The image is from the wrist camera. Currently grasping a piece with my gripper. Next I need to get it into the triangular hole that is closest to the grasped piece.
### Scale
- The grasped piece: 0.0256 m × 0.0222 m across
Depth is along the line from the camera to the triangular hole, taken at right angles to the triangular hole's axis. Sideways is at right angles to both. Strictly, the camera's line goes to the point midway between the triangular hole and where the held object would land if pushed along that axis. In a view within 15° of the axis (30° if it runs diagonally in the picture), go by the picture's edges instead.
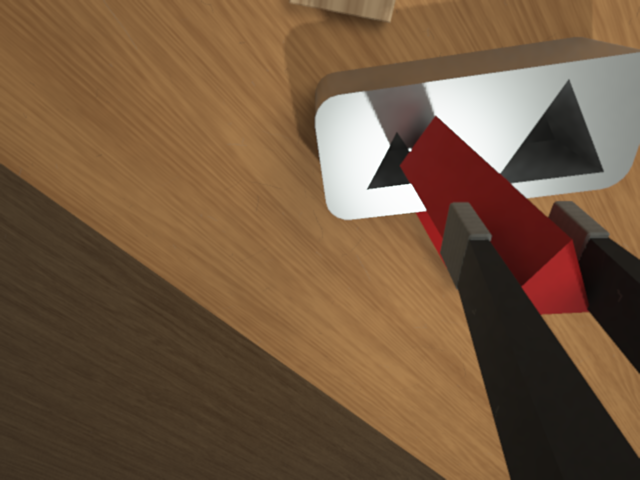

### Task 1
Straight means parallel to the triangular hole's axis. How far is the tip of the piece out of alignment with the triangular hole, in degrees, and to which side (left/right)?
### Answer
2 degrees, left
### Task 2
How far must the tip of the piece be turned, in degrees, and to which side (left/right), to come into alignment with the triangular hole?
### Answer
2 degrees, right
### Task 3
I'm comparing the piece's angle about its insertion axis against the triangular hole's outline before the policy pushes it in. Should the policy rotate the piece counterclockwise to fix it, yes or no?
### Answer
Yes.
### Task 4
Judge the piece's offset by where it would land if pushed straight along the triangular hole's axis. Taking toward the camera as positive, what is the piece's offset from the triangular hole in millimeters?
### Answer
5 mm
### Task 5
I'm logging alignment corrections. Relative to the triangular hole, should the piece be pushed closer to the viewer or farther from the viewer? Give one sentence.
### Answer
It should be pushed farther from the viewer.
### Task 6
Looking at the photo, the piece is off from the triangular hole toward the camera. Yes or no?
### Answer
Yes
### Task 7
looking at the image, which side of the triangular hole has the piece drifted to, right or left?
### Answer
right
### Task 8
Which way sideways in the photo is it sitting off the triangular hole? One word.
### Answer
right
